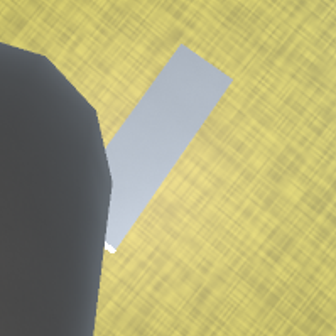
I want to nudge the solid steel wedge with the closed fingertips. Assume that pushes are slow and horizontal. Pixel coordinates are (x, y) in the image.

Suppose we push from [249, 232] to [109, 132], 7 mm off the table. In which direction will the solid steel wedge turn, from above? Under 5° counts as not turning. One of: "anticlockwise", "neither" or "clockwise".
anticlockwise
